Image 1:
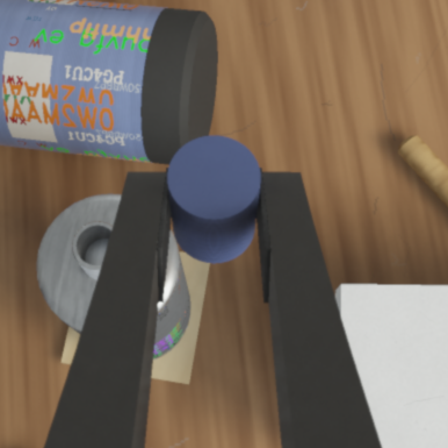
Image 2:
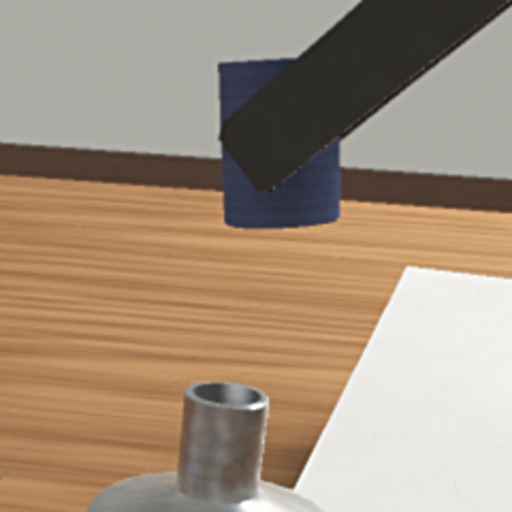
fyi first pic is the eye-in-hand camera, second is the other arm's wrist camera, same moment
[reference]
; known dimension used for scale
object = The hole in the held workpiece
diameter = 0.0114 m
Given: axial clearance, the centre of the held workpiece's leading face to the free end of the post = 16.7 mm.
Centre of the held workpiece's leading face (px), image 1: (213, 225)
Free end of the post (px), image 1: (96, 245)
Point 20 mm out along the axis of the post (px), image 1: (80, 219)
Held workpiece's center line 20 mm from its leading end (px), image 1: (214, 176)
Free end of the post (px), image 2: (227, 393)
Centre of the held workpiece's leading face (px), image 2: (281, 221)
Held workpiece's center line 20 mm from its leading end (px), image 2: (278, 59)
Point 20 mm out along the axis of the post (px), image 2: (245, 224)
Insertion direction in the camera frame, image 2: [-0.08, 0.92, 0.39]
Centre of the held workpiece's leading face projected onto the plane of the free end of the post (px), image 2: (267, 345)
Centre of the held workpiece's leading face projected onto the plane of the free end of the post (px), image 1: (215, 245)

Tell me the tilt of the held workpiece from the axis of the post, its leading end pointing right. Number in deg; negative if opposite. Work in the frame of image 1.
-1.0

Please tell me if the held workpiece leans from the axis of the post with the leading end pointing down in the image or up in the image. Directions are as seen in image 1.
Down

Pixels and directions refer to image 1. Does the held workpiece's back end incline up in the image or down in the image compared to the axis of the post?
Up

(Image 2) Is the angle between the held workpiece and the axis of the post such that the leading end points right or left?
Right

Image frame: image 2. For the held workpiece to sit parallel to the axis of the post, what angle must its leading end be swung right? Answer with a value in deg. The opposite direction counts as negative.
-8.2
